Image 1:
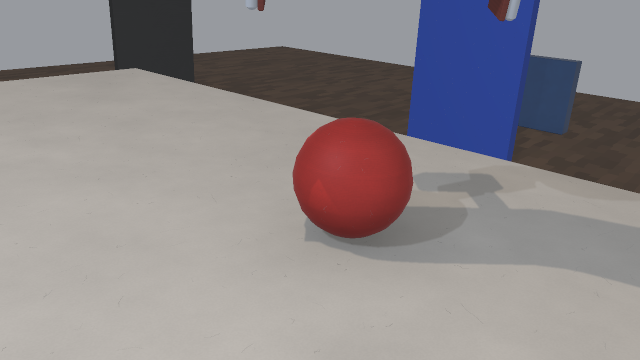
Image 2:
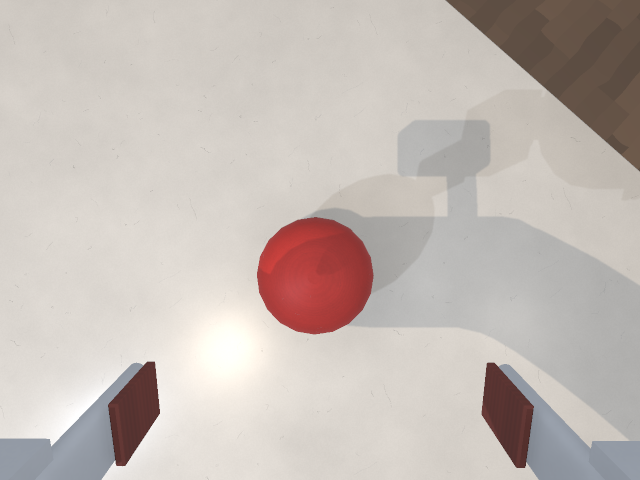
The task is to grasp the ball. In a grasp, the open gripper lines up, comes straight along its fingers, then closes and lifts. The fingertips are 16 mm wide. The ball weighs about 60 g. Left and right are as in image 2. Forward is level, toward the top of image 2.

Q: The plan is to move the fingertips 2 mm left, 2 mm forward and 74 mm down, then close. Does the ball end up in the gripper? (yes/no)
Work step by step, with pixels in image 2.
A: Open fingertips: (225, 328) and (407, 329)
Their height above the table: 34 mm
Way in: clear.
The fingers overlap it by 12 mm from their tips.
They meet a corner or a slope.
That's too steep for friction to hold.
Answer: no

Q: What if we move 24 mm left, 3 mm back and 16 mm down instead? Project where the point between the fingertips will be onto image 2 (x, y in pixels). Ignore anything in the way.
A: (245, 378)
